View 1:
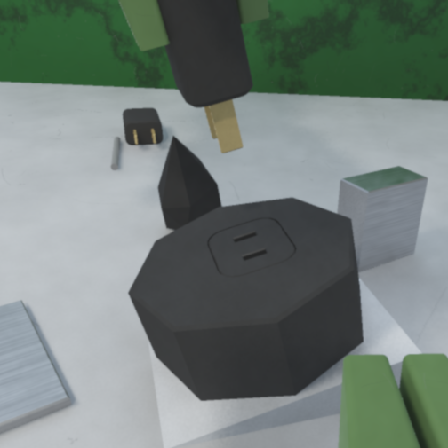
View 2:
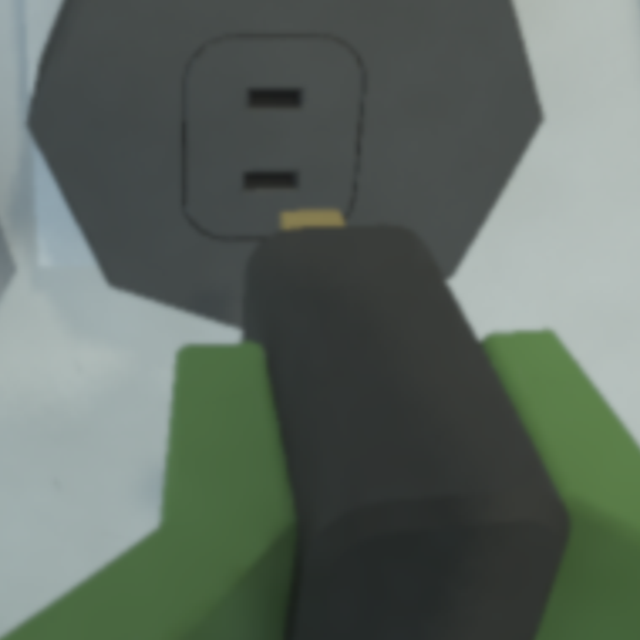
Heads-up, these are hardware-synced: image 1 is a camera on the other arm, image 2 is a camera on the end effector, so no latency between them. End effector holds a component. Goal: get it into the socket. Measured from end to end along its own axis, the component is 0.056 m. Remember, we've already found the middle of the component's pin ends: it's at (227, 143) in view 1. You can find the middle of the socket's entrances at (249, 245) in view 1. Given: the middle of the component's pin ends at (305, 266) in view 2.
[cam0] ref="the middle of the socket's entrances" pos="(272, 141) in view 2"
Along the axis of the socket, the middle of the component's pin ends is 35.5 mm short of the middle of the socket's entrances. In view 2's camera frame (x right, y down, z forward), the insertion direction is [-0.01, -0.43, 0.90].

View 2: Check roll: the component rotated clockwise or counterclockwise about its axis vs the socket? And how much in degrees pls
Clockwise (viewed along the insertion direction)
0.0°
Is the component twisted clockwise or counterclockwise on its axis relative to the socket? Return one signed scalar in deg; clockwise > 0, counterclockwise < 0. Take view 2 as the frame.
0.0
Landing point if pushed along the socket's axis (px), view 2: (265, 138)
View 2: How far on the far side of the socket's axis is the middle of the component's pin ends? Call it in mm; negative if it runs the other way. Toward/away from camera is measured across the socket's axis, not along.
-0.8
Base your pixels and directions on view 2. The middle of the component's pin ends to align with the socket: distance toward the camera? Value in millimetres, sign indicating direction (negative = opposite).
-0.8
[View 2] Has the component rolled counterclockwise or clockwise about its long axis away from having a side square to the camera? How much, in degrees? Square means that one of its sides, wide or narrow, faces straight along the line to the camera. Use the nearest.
Clockwise, 19.5°
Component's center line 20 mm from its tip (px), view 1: (210, 73)
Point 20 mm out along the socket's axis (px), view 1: (235, 190)
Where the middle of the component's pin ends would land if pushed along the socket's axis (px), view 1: (253, 244)
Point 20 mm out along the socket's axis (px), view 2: (294, 206)
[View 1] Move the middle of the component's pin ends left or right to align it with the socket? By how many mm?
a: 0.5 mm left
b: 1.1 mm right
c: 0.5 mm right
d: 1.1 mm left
d
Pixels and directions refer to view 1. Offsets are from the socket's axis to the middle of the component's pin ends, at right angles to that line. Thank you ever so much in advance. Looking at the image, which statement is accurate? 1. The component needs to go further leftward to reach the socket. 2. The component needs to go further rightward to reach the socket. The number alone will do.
1
